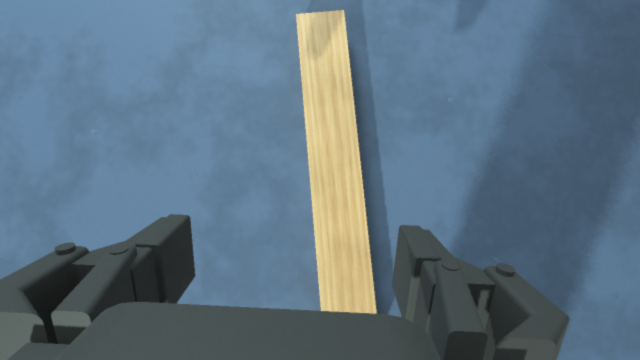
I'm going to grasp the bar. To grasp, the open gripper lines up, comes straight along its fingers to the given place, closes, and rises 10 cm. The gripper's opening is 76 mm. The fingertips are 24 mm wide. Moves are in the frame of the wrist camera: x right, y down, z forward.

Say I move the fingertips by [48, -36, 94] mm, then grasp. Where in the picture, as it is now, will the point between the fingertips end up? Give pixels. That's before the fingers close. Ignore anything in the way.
[376, 166]

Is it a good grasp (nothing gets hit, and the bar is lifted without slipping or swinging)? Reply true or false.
false
